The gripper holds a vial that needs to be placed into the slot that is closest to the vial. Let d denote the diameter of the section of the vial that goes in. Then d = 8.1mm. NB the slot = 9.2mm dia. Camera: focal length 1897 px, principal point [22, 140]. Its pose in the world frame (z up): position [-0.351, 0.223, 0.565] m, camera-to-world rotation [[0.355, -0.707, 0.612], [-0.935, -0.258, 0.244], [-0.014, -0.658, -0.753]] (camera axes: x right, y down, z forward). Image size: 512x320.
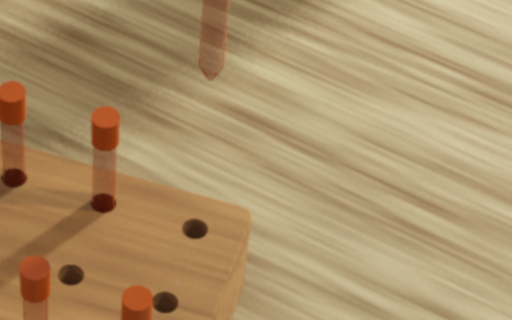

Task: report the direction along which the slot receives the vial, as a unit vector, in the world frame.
[0.00, 0.00, -1.00]
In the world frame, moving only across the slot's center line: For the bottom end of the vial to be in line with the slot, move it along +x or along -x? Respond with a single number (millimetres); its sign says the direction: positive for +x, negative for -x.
0
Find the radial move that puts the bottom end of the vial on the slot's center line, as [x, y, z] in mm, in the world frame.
[0.3, 0.8, 0.0]
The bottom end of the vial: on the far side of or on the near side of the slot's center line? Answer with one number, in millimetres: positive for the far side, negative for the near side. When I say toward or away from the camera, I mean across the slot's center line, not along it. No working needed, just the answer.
-1
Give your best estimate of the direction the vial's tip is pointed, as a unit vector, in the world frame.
[0.04, 0.00, -1.00]
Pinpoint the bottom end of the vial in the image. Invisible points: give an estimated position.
[210, 78]
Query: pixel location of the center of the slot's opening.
[194, 228]
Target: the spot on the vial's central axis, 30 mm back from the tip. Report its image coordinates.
[214, 15]
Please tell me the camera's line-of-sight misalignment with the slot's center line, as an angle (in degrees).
39 deg
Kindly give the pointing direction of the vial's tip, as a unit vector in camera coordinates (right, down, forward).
[0.03, 0.63, 0.78]
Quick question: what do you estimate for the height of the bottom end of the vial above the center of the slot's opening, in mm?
78 mm
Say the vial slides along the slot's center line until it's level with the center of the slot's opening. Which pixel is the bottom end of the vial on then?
[197, 230]
